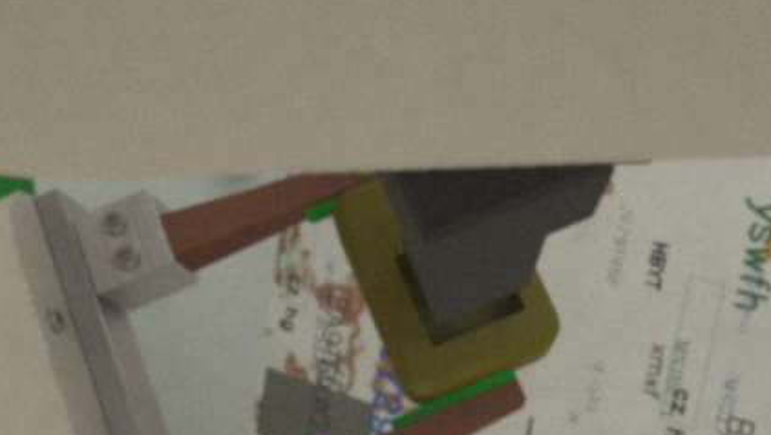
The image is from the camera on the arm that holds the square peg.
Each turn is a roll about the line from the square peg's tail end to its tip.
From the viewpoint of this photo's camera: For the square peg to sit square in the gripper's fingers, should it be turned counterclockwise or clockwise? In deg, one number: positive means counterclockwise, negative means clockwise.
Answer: -21.1
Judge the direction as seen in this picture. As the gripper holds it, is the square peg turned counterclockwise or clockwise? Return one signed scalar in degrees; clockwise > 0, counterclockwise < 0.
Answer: -21.1
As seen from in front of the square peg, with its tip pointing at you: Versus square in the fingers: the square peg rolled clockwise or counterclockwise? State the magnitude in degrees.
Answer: Clockwise, 21.1 degrees
